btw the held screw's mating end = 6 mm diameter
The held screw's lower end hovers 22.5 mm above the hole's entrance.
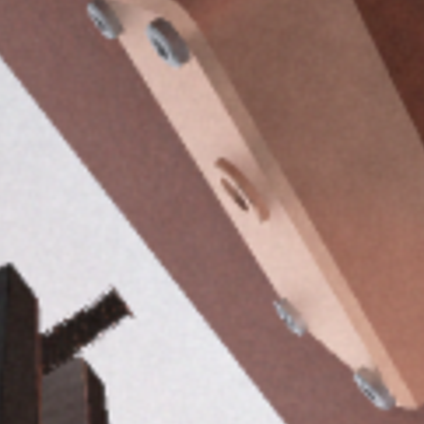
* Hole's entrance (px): [234, 195]
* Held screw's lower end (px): [124, 300]
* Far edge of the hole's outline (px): [231, 197]
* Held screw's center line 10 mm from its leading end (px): [67, 339]
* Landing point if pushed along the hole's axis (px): [251, 209]
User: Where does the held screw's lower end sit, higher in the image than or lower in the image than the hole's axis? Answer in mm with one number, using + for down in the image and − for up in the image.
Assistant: 3.0
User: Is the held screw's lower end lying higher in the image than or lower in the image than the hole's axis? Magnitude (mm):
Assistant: Lower, 3.0 mm
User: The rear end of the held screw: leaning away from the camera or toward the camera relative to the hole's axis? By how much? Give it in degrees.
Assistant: 0°
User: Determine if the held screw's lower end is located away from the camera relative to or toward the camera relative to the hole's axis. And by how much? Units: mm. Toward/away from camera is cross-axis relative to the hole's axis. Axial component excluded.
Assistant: Can't tell exactly from this view: somewhere between 5.0 mm toward and 6.0 mm away. A closer look or another angle would help.
